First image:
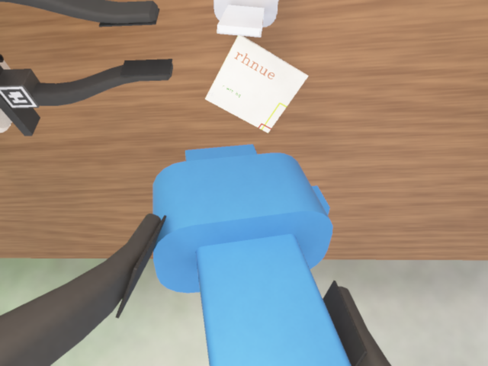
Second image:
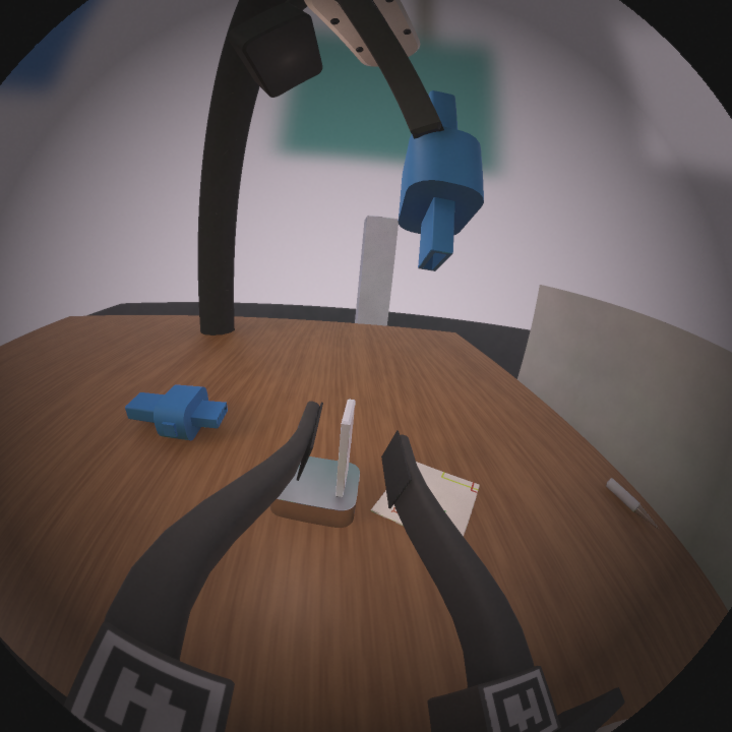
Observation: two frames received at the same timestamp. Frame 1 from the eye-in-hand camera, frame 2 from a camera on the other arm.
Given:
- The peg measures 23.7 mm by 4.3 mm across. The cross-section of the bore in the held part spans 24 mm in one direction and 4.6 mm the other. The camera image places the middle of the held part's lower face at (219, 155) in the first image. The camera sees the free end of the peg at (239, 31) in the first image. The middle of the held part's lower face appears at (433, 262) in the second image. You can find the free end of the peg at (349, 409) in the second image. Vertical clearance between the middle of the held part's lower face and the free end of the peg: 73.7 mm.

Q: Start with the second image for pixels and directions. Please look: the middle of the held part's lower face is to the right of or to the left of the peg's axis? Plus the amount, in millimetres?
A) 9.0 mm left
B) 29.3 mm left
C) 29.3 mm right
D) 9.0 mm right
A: C
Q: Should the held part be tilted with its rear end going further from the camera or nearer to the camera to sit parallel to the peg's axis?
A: nearer
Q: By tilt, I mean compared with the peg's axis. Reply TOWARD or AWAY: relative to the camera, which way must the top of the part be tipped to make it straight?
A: TOWARD
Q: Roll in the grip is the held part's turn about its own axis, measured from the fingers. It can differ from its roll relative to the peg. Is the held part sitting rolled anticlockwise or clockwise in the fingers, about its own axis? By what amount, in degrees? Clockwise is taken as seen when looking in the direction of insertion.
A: anticlockwise, 21 degrees
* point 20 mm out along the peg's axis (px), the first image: (235, 43)
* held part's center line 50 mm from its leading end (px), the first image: (245, 249)
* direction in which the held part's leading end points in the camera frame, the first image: [-0.21, -0.63, 0.75]
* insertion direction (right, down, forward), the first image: [0.08, -0.62, 0.78]
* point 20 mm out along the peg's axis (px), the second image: (352, 372)
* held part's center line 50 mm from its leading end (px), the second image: (438, 166)
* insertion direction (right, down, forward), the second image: [-0.09, 0.93, 0.36]
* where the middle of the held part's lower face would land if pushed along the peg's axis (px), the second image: (407, 416)
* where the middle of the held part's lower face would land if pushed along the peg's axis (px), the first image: (236, 84)
